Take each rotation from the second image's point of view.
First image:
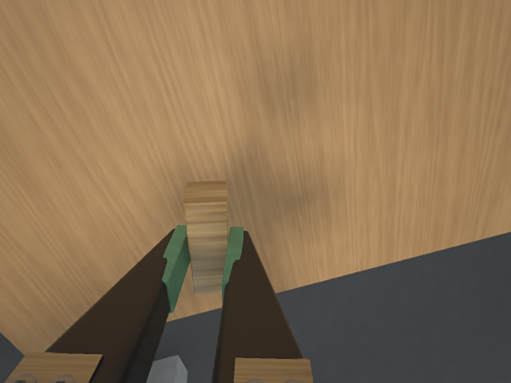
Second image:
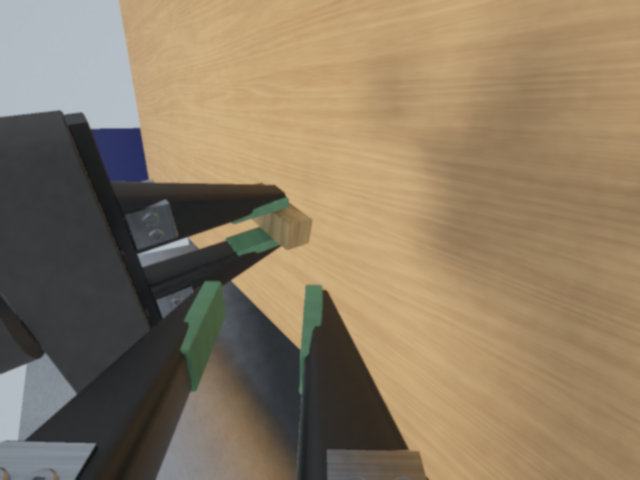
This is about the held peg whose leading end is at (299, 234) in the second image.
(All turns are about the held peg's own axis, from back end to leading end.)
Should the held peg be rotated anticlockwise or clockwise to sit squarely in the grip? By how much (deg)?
anticlockwise, 8°

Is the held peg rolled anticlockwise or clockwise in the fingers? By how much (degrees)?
clockwise, 8°
